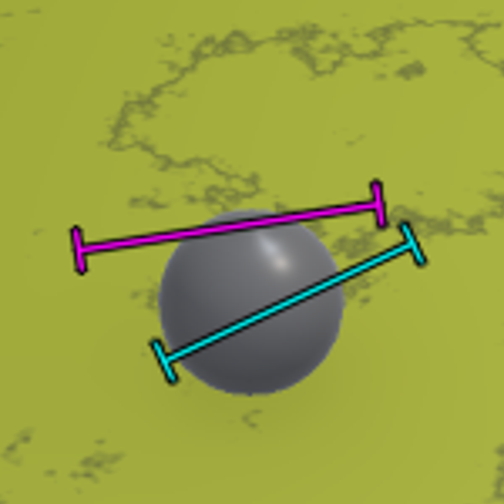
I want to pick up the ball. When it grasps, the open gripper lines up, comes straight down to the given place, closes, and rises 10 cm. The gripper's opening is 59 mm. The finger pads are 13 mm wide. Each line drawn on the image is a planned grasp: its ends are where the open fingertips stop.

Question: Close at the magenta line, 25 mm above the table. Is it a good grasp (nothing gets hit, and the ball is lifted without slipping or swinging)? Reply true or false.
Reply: false
